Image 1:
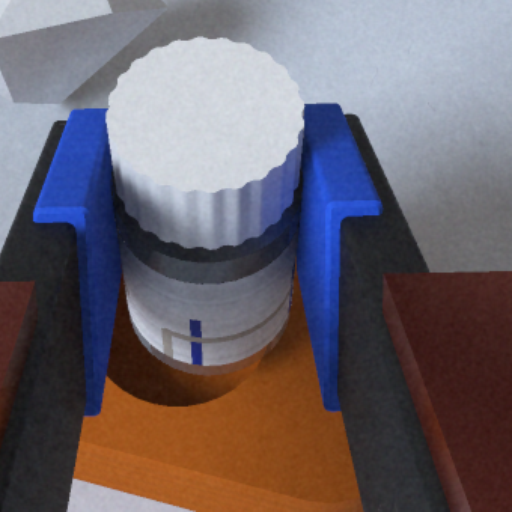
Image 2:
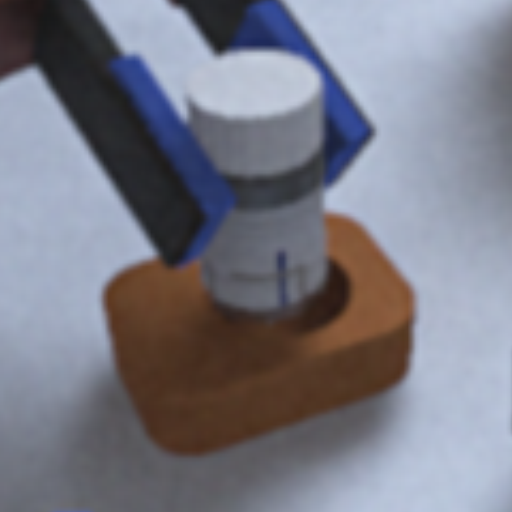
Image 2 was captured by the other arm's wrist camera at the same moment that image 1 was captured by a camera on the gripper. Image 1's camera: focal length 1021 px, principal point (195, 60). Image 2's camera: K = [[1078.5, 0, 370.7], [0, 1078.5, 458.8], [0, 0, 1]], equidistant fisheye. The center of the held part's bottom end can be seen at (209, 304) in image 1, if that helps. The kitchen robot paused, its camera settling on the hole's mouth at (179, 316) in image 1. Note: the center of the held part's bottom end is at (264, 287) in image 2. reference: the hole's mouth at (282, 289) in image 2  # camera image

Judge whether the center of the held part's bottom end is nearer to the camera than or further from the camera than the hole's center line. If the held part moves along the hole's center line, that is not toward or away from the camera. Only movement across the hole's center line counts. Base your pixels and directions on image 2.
Nearer
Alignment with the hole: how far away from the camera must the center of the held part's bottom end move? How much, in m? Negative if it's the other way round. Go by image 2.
0.0030
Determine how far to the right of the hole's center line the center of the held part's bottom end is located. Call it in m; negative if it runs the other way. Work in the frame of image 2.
-0.0038
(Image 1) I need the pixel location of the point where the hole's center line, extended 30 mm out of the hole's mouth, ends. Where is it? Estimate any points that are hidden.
(171, 210)
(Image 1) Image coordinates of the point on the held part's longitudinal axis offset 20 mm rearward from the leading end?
(208, 234)
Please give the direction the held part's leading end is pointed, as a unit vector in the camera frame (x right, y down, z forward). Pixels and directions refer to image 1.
[0.02, 0.66, 0.75]
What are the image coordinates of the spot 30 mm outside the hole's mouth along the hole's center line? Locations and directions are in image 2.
(277, 170)
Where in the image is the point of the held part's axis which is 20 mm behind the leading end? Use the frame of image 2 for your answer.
(259, 207)
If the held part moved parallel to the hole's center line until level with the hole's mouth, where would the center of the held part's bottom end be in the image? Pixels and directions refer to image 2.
(264, 300)
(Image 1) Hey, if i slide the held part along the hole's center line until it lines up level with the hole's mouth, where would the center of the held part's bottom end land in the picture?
(209, 315)
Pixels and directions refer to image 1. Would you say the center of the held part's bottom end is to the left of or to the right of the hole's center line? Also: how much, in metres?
0.0048 m right
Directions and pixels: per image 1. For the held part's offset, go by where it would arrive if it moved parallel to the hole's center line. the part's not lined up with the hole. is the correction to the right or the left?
to the left
